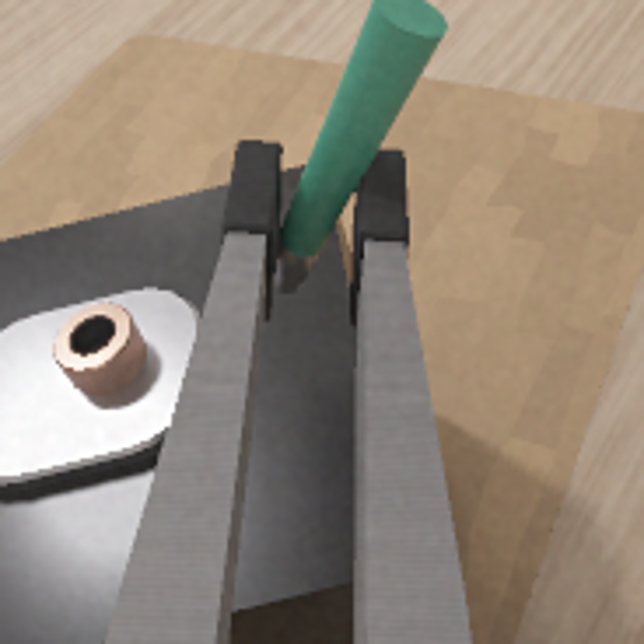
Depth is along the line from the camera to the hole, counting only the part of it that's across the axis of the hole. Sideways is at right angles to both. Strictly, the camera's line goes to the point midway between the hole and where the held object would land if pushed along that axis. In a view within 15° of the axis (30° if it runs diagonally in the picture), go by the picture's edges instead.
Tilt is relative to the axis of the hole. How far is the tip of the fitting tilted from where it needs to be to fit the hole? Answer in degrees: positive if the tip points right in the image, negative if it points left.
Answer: -30°
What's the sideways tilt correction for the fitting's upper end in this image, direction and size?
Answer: Left, 30°
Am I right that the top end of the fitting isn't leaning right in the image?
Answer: No
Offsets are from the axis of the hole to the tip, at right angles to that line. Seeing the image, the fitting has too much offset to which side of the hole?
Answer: The right
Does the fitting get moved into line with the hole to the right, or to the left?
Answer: left
